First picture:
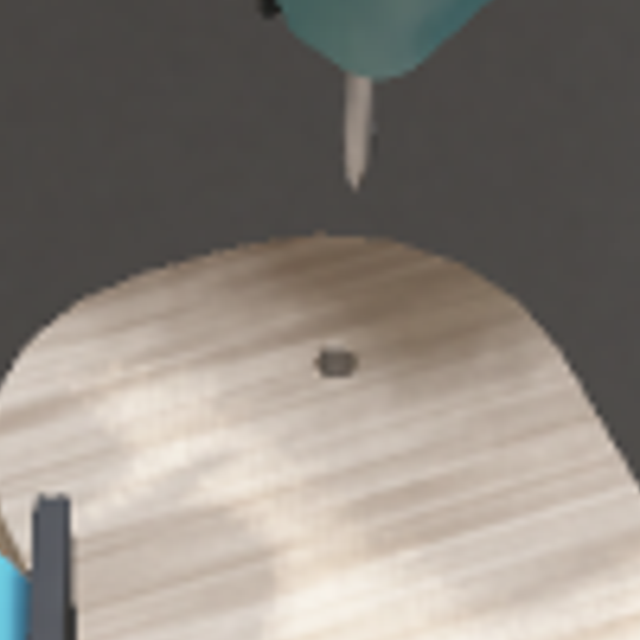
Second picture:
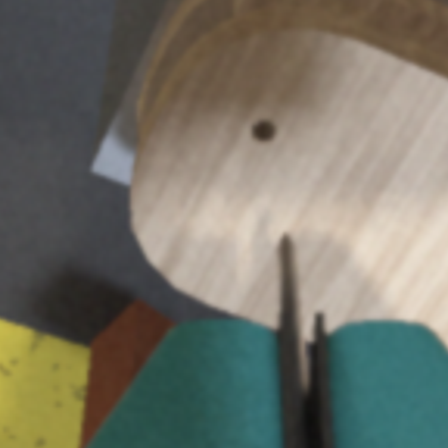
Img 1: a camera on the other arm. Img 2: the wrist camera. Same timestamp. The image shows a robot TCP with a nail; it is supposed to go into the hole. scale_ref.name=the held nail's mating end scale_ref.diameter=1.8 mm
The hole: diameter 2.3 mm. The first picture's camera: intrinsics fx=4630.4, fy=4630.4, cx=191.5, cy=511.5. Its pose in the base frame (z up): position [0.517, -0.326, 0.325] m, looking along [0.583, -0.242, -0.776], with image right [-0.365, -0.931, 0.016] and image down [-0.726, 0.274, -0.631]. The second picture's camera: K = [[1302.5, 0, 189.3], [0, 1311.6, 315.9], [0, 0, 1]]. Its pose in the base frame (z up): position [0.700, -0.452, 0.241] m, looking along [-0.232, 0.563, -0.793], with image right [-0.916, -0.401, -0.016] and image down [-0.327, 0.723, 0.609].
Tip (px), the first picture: [355, 186]
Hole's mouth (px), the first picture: [335, 361]
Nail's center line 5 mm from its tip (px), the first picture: [359, 120]
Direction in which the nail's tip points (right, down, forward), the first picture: [-0.02, 0.64, 0.77]
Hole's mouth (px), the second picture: [263, 131]
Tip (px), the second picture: [285, 232]
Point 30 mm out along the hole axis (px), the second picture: [275, 324]
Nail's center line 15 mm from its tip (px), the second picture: [292, 340]
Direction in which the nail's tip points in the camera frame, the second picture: [0.02, -0.60, 0.80]
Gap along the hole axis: 15.9 mm
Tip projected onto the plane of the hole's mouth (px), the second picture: [278, 140]
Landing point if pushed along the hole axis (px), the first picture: [342, 384]

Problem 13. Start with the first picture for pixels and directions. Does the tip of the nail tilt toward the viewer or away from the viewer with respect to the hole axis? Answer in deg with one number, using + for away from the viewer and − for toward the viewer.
0

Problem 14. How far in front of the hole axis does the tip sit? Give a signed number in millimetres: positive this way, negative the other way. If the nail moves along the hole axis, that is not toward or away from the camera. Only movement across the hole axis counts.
+1.6

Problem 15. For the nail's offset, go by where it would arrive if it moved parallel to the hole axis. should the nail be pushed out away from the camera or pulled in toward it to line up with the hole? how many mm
pushed out away from the camera, 1.6 mm
